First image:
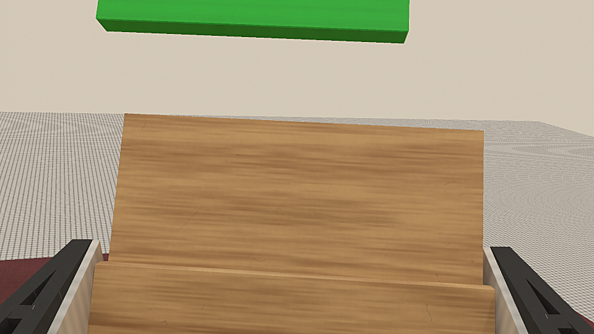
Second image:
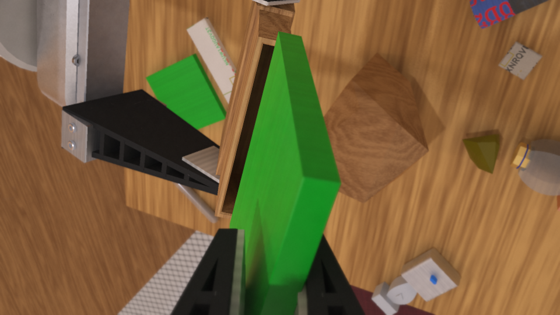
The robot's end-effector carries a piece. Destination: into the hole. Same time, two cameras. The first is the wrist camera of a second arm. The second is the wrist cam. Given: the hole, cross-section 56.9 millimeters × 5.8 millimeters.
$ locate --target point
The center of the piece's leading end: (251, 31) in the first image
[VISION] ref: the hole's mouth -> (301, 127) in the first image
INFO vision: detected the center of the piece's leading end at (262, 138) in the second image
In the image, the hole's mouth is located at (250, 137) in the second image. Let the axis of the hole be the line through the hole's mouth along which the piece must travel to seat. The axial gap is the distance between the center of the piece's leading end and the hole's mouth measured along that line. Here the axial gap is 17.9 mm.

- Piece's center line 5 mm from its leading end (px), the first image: (253, 6)
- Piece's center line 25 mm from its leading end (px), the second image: (265, 196)
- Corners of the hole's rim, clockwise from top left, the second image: (263, 44), (284, 49), (239, 216), (221, 212)
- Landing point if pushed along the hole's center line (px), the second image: (262, 107)
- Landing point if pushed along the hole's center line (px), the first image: (244, 126)
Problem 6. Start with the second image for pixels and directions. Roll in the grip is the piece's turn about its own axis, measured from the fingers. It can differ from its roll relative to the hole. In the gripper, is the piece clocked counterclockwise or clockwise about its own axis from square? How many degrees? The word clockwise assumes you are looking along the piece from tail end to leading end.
Clockwise, 13 degrees
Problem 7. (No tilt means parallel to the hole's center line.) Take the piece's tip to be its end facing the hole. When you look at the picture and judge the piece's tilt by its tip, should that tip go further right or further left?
The tip should go further right.
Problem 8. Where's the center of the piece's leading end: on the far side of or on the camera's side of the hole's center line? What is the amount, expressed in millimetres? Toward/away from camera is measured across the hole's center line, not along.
Camera's side, 10 mm
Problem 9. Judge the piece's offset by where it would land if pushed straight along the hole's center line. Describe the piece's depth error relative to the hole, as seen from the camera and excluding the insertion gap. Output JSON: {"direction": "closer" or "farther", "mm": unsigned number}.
{"direction": "closer", "mm": 10}
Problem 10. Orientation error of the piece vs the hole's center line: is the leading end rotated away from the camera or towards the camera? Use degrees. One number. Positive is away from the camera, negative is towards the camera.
0
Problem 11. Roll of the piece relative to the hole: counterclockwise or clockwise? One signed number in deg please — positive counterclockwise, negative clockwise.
0
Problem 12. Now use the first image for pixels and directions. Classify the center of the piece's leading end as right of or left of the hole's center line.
Left
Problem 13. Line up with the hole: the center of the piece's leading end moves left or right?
Right
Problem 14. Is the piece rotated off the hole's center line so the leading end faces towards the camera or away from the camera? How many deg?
Towards, 2 degrees
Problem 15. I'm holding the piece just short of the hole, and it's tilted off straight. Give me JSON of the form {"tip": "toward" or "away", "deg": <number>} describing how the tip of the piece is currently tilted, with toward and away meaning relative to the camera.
{"tip": "toward", "deg": 2}
